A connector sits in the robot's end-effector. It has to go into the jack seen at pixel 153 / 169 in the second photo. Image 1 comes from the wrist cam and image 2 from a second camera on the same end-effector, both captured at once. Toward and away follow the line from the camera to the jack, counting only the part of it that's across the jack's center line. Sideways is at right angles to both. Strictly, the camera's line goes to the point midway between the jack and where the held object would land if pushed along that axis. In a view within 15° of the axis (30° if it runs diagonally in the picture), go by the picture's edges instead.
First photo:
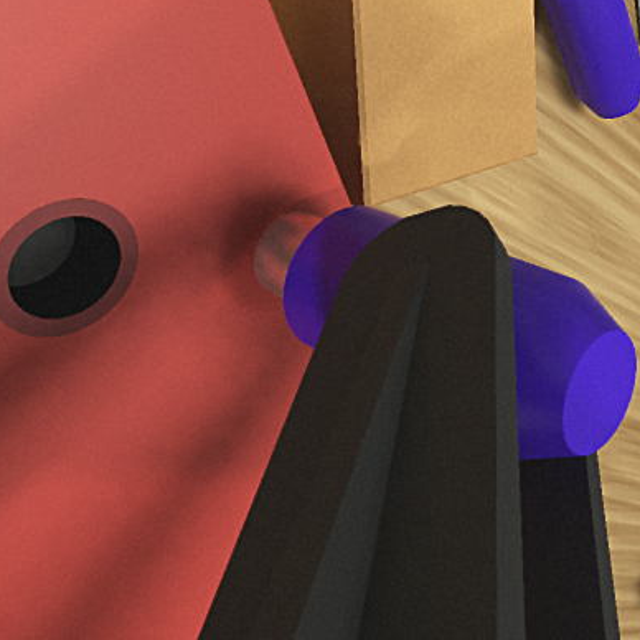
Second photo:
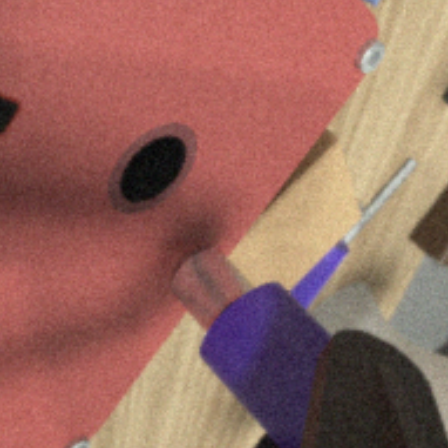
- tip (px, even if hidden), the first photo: (284, 248)
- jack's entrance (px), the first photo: (66, 267)
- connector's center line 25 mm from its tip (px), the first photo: (404, 302)
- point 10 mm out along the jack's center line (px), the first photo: (102, 290)
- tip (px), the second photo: (191, 265)
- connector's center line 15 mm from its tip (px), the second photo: (246, 326)
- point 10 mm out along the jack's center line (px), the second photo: (196, 213)
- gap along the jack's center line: 1.4 mm
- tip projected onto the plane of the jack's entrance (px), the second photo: (186, 260)
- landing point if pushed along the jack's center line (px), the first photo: (279, 246)

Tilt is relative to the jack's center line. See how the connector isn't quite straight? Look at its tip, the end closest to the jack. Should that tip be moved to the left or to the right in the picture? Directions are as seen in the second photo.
Left

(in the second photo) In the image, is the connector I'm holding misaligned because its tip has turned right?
Yes

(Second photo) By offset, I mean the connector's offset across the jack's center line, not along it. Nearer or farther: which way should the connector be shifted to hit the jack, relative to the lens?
Nearer

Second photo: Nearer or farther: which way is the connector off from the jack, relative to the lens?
Farther

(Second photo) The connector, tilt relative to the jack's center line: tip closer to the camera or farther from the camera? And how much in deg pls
1° closer
